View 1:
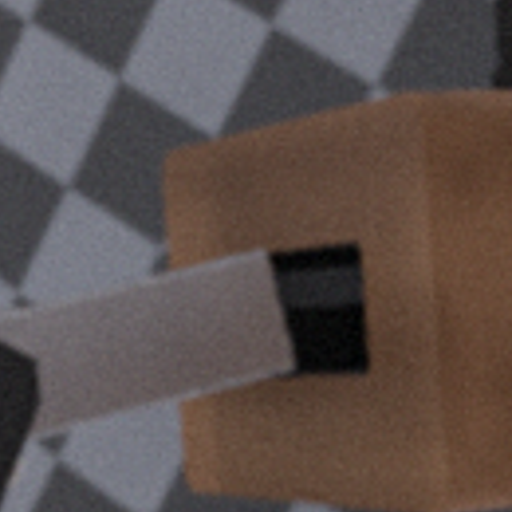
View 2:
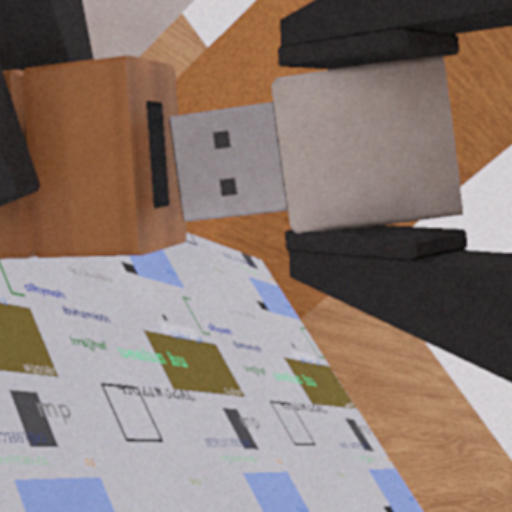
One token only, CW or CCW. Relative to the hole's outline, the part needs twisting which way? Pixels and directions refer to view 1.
CW
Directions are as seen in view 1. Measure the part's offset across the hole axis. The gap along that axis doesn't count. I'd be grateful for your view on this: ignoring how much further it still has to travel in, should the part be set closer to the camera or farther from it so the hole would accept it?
closer
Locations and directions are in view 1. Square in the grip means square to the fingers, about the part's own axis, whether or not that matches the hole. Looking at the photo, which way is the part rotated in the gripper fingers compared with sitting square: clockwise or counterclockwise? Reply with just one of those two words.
counterclockwise
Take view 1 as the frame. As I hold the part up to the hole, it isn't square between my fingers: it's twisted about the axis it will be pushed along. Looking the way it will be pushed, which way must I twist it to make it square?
Clockwise
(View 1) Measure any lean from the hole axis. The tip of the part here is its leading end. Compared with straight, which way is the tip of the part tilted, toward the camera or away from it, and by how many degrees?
Away from the camera, 3°
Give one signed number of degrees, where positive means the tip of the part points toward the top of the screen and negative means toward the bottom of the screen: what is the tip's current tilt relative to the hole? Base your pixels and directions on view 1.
9
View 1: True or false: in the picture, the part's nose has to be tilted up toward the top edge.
False
